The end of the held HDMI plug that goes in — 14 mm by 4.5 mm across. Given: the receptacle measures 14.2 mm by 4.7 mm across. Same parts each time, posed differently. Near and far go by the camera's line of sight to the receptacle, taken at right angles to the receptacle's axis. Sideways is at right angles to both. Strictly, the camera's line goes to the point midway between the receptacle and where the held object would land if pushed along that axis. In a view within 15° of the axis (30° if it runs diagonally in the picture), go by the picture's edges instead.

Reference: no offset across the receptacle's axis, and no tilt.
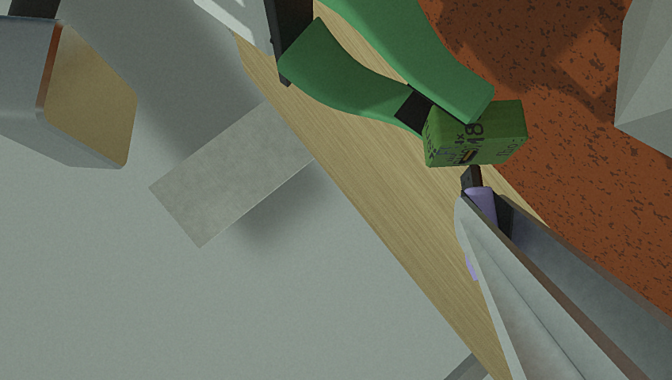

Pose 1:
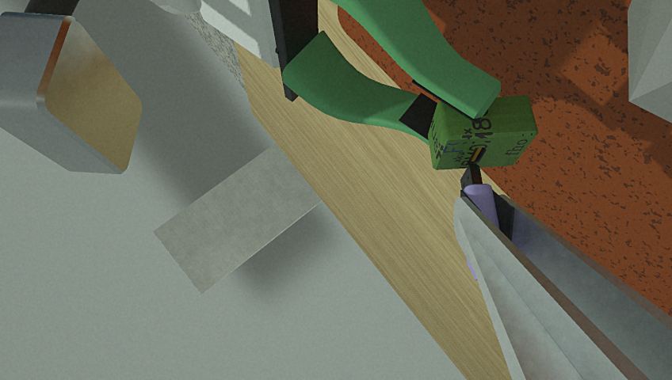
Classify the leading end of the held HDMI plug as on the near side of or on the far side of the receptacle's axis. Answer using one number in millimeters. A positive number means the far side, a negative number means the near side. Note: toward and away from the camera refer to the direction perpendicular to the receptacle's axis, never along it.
6.0
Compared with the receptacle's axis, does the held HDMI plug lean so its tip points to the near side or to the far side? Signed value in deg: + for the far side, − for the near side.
1
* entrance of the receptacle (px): (476, 156)

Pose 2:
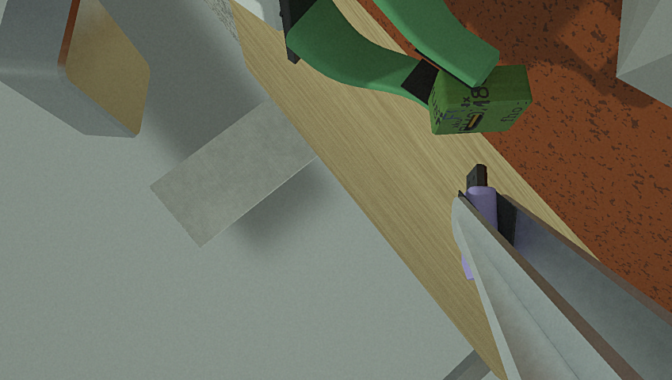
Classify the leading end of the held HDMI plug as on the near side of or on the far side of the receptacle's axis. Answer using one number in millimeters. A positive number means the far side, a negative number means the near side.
-0.7
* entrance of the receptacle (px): (473, 122)

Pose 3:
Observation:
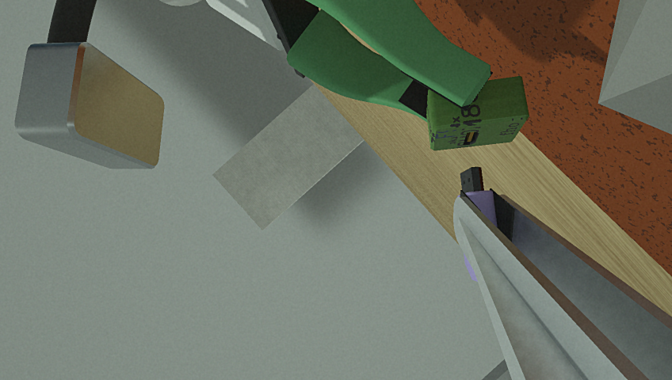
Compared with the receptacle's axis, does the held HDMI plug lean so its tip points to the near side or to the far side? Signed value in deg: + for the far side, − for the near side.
-8
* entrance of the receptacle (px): (471, 138)

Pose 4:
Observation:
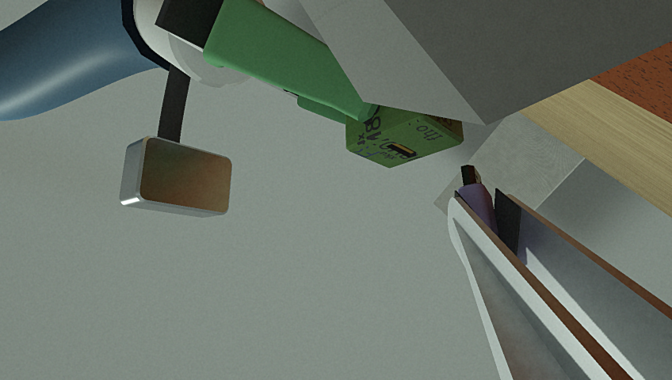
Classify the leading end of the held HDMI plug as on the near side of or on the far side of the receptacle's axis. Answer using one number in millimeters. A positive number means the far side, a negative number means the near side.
25.2
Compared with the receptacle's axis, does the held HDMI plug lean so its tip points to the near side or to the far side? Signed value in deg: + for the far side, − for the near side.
7
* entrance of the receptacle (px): (403, 150)

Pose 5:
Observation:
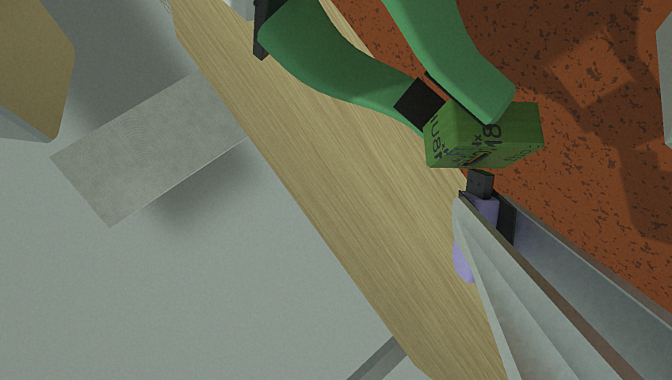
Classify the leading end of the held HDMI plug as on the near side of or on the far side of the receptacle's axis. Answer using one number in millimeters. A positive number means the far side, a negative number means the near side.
4.5
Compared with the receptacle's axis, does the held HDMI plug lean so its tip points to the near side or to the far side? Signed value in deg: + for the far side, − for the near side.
-23
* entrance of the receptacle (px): (475, 159)

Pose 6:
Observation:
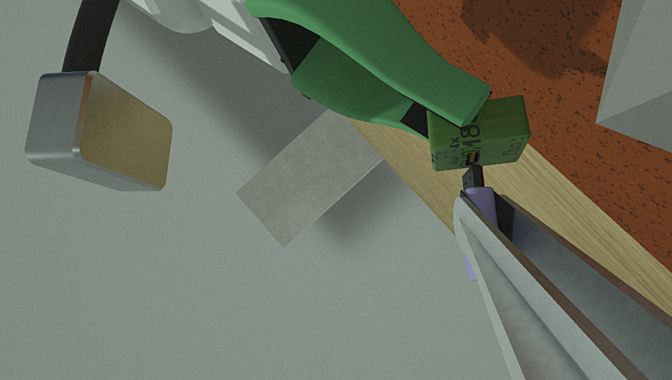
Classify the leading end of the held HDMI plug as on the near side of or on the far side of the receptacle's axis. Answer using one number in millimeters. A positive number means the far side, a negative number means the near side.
4.9
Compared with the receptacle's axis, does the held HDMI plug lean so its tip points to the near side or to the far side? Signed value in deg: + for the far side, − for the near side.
0
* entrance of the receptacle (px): (472, 159)

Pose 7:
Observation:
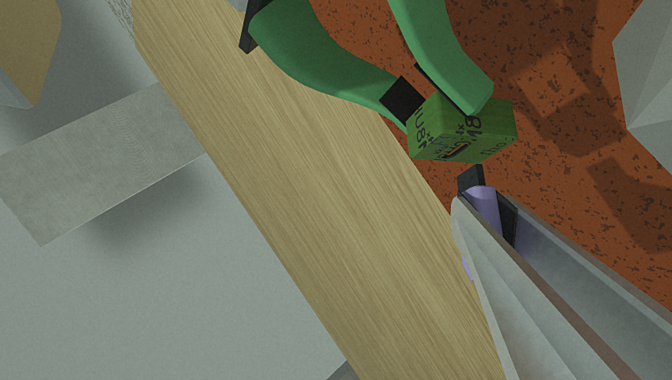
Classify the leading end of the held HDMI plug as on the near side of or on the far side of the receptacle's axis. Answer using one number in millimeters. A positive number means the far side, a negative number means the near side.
5.0
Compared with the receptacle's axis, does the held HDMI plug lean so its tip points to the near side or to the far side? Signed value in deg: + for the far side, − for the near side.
1
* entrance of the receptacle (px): (455, 151)
